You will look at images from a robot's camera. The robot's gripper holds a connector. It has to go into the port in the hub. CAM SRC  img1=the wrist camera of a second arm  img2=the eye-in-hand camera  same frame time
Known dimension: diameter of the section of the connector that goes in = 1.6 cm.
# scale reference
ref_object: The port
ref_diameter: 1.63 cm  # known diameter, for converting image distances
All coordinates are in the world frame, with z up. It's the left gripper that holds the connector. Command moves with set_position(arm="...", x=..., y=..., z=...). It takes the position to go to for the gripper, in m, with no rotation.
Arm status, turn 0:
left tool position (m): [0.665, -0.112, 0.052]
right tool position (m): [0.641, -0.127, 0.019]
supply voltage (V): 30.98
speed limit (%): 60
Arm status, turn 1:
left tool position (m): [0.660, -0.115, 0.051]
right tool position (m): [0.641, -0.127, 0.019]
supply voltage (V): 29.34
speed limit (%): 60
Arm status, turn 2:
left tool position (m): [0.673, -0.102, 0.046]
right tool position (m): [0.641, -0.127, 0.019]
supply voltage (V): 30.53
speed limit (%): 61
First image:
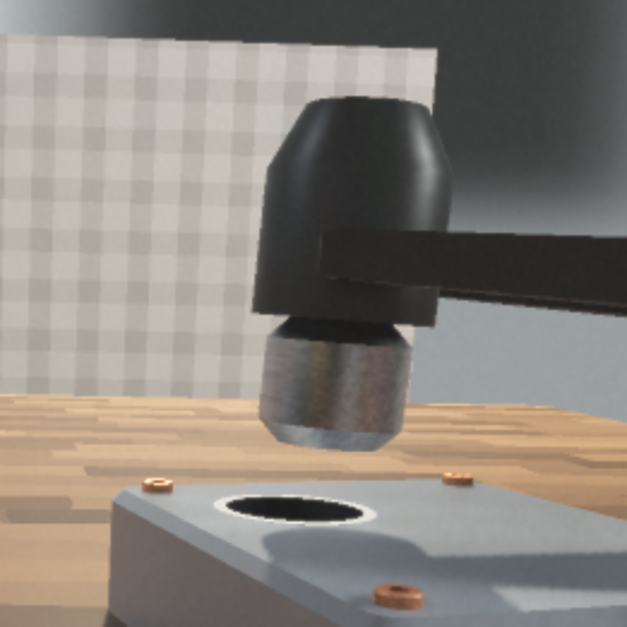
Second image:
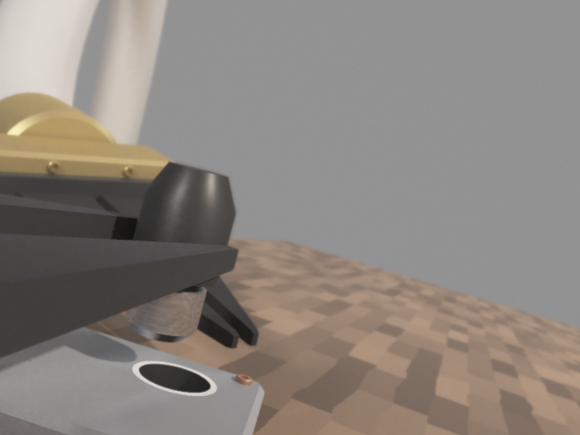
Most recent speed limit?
61%
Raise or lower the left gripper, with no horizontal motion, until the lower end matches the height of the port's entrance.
set_position(arm="left", x=0.673, y=-0.102, z=0.037)
